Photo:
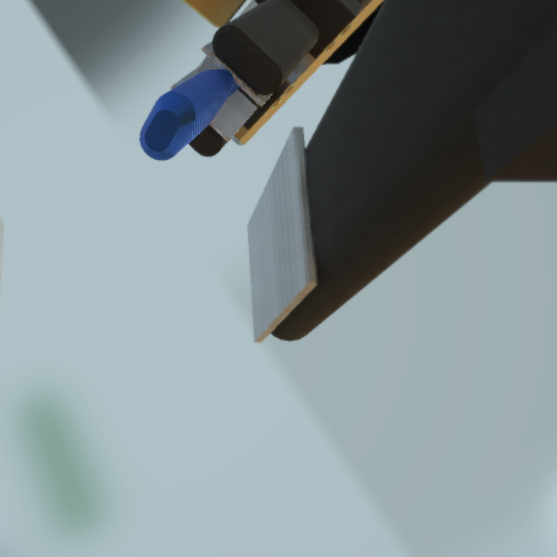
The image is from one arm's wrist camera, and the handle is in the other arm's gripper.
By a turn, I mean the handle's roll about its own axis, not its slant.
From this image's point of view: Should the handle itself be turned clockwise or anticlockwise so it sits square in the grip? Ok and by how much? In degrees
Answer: Clockwise, 10 degrees

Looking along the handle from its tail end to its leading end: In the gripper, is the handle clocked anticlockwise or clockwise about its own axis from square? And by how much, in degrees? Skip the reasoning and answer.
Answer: Clockwise, 10 degrees

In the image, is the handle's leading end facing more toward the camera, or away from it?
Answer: Toward

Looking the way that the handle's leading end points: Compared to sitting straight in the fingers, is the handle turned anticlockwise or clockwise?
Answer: Clockwise
